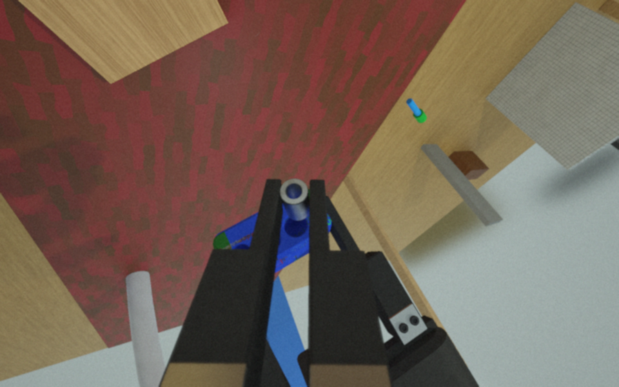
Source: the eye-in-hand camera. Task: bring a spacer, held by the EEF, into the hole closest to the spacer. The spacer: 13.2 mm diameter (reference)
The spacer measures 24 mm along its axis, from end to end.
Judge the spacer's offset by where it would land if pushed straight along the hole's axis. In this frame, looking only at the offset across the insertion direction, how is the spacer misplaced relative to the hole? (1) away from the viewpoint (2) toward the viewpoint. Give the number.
1

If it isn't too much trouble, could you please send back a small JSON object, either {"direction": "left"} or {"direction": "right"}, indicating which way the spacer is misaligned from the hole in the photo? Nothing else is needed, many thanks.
{"direction": "right"}

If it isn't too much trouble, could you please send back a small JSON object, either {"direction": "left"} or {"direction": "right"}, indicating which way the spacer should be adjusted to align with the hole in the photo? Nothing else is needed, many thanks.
{"direction": "left"}

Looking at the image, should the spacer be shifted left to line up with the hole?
Yes
